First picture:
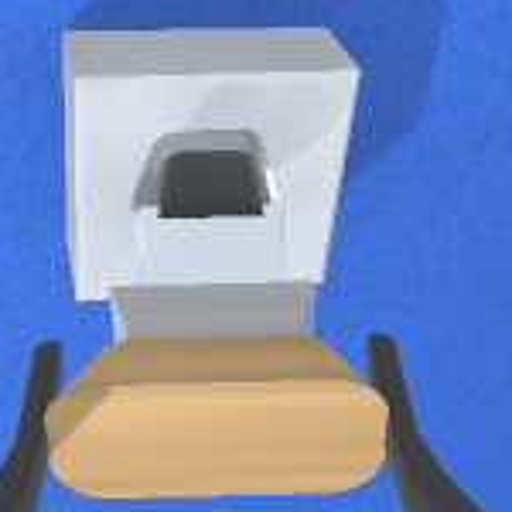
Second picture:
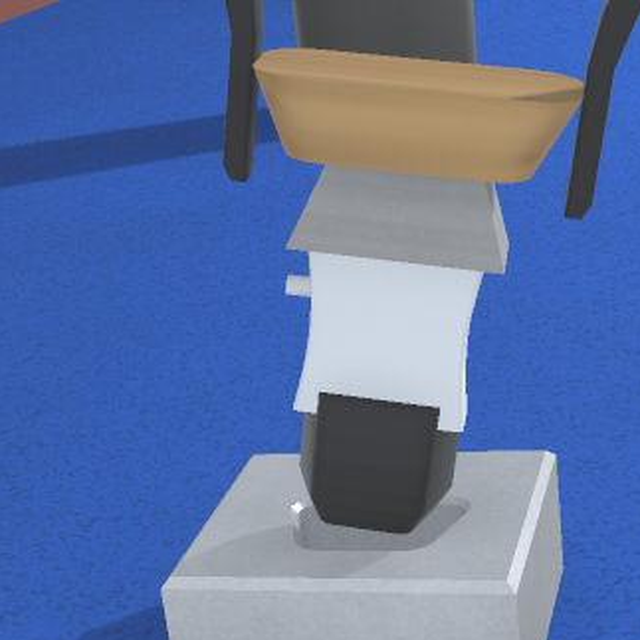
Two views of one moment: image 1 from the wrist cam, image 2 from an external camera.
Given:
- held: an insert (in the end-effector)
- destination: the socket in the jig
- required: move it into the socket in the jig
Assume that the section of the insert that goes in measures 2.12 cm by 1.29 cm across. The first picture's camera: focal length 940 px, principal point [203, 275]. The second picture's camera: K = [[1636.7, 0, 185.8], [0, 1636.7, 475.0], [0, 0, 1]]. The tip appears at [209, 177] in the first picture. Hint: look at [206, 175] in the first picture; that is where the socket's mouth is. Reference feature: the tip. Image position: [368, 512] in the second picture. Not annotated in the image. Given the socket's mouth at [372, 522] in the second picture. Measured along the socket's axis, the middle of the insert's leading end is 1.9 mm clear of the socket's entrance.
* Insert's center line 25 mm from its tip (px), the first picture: [212, 266]
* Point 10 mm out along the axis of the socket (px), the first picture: [219, 207]
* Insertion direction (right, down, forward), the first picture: [-0.21, -0.59, 0.78]
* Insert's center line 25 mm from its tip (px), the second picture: [388, 340]
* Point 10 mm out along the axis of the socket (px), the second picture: [364, 455]
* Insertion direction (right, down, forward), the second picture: [0.15, 0.91, 0.38]
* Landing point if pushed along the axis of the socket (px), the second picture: [369, 525]
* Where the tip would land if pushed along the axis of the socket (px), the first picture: [207, 172]
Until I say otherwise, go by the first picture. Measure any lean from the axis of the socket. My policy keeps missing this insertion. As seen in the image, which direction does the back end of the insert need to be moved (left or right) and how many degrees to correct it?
Right, 11.1 degrees
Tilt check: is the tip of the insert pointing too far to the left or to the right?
right
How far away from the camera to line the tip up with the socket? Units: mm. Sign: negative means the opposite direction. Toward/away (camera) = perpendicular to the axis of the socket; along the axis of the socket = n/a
+0.5
